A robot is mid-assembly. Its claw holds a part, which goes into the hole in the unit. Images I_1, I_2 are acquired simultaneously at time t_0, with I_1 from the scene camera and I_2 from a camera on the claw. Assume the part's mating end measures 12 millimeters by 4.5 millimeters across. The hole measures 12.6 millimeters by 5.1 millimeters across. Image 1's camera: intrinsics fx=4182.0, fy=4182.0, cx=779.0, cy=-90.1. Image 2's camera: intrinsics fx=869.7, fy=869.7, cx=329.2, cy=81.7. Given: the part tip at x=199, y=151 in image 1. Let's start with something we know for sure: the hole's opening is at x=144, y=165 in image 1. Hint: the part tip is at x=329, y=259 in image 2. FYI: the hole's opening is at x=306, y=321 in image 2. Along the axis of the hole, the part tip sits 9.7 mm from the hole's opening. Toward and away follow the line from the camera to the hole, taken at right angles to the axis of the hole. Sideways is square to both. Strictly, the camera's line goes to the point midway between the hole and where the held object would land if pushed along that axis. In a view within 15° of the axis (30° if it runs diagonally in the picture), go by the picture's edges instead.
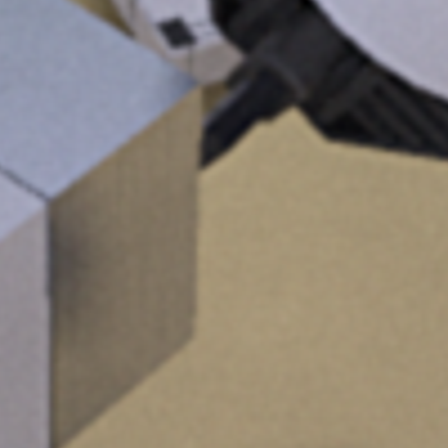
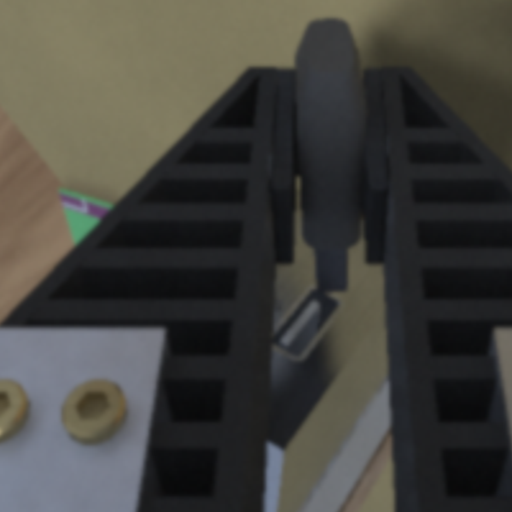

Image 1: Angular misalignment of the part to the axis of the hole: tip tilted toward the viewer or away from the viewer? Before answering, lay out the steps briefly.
Tip at x=199, y=151
20 mm back along its center line: x=301, y=51
If it were straight, that would be at x=305, y=68
The difference has a component of 9.8 px toward the viewer
At about 4.49 px/mm, that's 9.8 / 4.49 = 2.2 mm
Its back end leans asin(2.2 / 20) = 6° that way, so its tip points away from the viewer
Answer: Away
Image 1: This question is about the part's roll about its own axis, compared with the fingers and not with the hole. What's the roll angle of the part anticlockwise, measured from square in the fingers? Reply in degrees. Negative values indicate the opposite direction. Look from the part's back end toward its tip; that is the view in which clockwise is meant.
3
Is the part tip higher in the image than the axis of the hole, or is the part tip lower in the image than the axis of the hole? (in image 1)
Lower
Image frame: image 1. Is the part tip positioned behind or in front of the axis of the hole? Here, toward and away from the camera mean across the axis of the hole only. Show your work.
Image 1: tip at x=199, y=151, hole at x=144, y=165
Image 2: tip at x=329, y=259, hole at x=306, y=321
Let g be the gap along the axis, d the offset away from image 1's camera, and s the offset downward in image 1
s ≈ 2.8 mm
In image 1 it looks 6.3 mm out along the axis: 0.85 g - 0.53 d = 6.3
In image 2 it looks 9.2 mm out along the axis: 0.64 g + 0.76 d + 0.1 s = 9.2
Solving: g = 9.7 mm, d = 3.6 mm
Answer: Behind
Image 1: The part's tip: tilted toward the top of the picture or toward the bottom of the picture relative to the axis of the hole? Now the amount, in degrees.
Down, 6°
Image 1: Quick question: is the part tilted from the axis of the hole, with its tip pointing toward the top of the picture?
No
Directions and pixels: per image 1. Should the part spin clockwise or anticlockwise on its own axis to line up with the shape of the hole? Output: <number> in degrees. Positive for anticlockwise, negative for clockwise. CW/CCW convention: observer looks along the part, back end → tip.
-34
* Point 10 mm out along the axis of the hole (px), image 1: x=199, y=122
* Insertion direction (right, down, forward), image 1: [-0.58, 0.49, -0.65]
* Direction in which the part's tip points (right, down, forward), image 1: [-0.57, 0.60, -0.56]
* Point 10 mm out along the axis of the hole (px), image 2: x=311, y=276
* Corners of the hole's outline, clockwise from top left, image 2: x=313, y=287, x=341, y=302, x=298, y=358, x=268, y=341
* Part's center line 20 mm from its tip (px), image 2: x=329, y=167
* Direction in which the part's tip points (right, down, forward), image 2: [0.00, 0.75, 0.66]
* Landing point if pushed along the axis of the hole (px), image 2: x=323, y=303
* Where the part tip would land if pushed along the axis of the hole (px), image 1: x=146, y=193
